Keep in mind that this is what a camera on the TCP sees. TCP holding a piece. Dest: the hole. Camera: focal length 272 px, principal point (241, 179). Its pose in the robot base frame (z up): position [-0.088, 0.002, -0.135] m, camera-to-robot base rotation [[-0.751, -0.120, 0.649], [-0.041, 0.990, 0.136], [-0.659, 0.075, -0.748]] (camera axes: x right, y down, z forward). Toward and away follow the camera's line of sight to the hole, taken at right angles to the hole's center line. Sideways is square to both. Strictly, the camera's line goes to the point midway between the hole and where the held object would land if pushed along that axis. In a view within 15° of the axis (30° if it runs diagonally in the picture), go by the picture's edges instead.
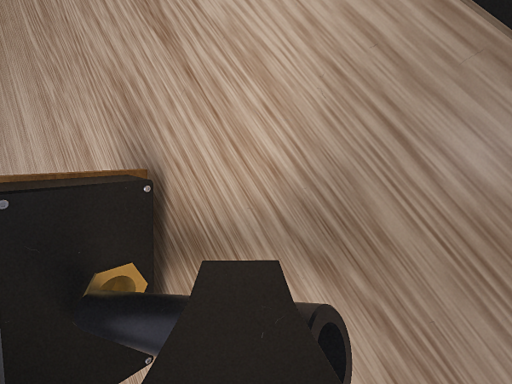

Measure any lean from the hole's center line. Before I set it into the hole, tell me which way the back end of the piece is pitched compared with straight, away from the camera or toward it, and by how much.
Toward the camera by 18°
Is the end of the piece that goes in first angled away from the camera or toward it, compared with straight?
away
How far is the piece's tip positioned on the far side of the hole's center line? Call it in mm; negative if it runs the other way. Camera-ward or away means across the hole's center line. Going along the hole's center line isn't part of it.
-7.2
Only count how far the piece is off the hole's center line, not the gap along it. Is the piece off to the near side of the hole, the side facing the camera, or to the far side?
near
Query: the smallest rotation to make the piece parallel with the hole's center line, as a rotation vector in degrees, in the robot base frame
[0, 0, -21]
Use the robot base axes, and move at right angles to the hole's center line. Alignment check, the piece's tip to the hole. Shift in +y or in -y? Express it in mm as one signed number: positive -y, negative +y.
+0.1
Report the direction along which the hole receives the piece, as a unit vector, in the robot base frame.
[1.00, 0.00, 0.00]
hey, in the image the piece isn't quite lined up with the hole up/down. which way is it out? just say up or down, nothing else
down
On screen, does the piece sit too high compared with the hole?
No
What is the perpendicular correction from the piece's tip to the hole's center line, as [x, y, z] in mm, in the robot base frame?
[0.0, -0.1, -13.6]
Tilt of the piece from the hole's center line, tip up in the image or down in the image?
down
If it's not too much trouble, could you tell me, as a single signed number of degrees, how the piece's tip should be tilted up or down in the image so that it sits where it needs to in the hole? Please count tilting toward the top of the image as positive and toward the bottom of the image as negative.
+11°
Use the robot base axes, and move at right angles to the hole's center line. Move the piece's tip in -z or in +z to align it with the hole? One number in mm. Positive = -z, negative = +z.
+13.6
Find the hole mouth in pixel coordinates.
(115, 296)
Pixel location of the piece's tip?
(95, 310)
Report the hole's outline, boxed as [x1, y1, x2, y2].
[93, 275, 135, 317]
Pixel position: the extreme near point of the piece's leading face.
(81, 298)
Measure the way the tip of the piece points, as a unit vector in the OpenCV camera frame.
[-0.72, 0.24, 0.65]
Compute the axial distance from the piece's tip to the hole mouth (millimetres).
5.5 mm
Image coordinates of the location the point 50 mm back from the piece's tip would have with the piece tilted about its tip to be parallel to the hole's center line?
(142, 359)
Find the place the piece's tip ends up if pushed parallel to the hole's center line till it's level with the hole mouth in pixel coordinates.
(91, 306)
